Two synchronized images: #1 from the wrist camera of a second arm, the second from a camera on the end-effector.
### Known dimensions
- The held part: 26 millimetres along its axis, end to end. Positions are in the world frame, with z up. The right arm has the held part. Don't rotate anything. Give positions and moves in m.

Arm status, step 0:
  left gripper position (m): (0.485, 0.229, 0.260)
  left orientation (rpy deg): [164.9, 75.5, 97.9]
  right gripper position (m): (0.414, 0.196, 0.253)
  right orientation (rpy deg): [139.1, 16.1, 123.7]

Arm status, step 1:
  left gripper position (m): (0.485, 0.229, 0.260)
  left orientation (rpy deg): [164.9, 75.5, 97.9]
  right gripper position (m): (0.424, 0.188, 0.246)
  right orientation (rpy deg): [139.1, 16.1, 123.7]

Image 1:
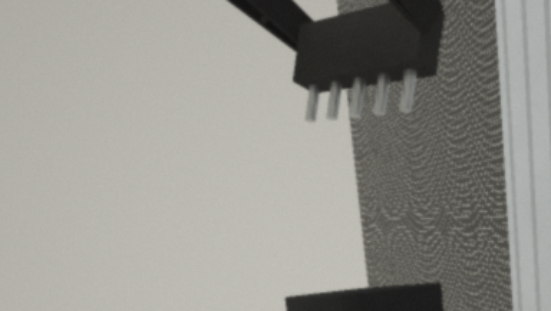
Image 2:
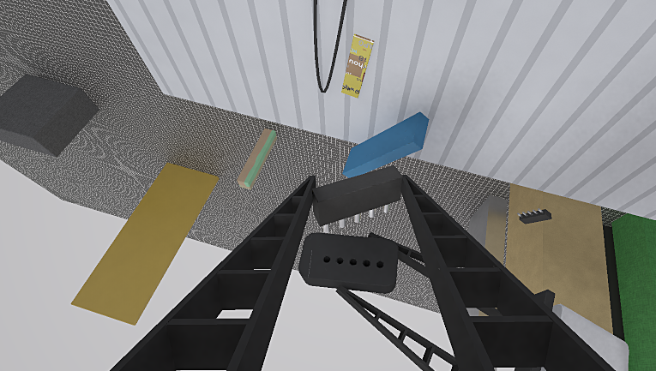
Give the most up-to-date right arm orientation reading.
[139.1, 16.1, 123.7]
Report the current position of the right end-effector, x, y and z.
(0.424, 0.188, 0.246)
